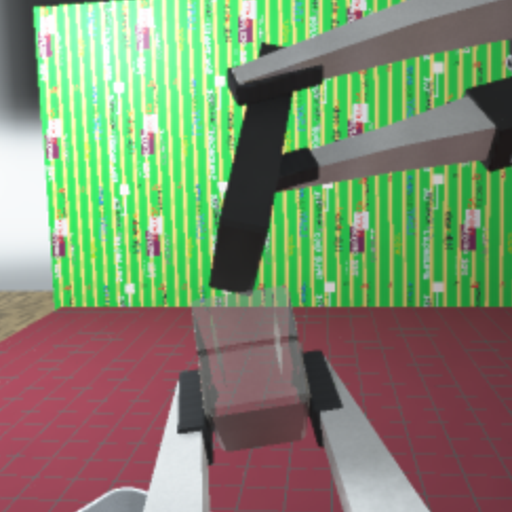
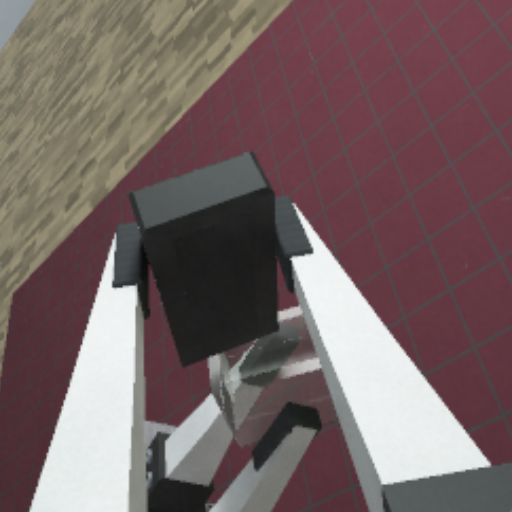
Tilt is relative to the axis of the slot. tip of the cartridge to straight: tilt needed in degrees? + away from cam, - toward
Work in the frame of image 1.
+11°
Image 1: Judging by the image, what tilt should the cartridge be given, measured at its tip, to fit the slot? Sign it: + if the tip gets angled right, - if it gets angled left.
17°
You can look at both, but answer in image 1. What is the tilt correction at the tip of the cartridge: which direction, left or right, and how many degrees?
Right, 17°
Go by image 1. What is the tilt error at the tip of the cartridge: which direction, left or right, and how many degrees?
Left, 17°
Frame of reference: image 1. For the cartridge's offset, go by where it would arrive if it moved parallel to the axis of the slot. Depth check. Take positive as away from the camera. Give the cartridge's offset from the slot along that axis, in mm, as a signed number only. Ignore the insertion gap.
-10.2
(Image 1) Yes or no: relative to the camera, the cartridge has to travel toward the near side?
No
